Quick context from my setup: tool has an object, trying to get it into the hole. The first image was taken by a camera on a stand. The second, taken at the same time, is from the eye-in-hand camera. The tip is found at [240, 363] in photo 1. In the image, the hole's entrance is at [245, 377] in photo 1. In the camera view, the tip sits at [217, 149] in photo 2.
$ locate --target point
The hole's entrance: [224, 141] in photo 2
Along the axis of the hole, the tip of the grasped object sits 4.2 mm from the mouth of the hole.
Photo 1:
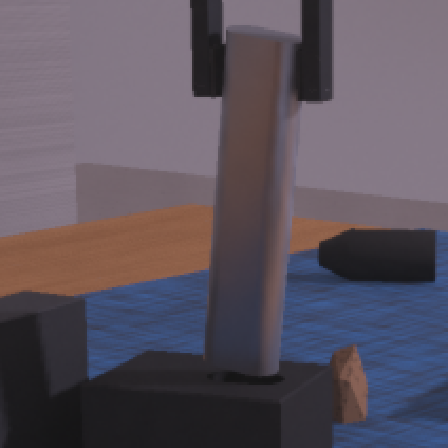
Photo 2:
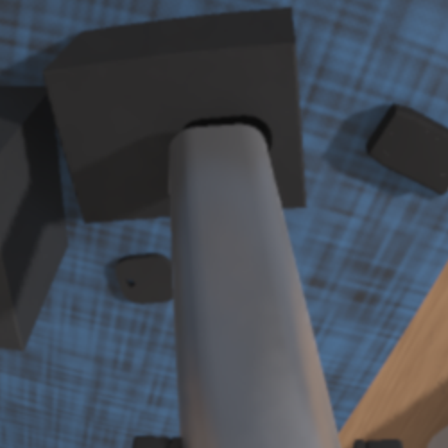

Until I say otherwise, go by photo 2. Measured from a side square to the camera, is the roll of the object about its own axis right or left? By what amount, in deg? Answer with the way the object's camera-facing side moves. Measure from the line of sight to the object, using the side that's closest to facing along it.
right, 4°
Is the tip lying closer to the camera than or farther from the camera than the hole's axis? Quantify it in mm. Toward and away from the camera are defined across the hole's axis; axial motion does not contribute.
farther, 0.4 mm
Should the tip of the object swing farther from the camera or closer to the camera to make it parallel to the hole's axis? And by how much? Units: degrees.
farther, 4°
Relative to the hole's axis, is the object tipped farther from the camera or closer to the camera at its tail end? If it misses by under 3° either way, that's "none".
farther
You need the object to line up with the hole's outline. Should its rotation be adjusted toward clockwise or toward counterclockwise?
It should be adjusted toward counterclockwise.
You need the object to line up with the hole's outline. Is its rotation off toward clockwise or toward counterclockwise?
It's off toward clockwise.
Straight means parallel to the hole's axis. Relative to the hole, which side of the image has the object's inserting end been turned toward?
Left
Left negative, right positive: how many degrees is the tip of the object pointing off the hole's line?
-9°
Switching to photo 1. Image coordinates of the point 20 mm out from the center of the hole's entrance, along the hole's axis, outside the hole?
[244, 312]
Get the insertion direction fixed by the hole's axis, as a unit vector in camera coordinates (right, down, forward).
[-0.02, 0.97, 0.25]
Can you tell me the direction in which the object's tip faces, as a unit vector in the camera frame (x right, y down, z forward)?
[-0.12, 0.92, 0.38]
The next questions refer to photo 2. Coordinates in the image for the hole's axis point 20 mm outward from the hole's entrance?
[218, 181]
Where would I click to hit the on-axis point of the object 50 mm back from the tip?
[237, 297]
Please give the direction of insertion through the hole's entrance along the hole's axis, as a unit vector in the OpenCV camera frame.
[0.01, -0.60, 0.80]
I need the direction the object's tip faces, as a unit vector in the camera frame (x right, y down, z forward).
[-0.14, -0.67, 0.73]
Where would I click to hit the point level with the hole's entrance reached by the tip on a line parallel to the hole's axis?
[218, 141]
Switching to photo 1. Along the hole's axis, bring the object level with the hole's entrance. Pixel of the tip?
[240, 377]
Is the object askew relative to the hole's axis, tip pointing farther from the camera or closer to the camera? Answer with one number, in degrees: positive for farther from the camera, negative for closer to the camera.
9
